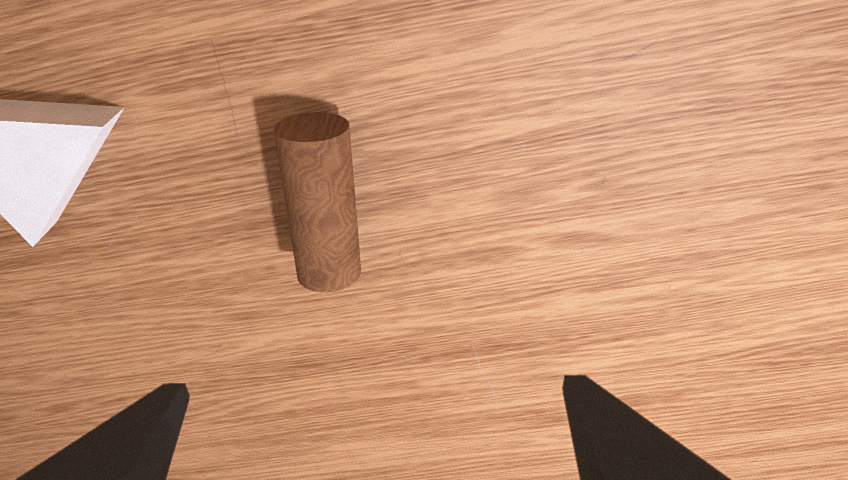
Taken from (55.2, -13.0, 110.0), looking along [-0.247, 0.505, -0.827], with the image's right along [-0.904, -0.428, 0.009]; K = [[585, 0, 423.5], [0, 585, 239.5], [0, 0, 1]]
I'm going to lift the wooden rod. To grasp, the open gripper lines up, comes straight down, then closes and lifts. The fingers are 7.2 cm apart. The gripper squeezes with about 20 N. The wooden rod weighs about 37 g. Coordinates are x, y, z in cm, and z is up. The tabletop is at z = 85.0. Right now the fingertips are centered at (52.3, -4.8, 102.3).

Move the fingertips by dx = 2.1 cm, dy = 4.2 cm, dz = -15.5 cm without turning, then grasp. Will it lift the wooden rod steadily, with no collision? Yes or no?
Yes
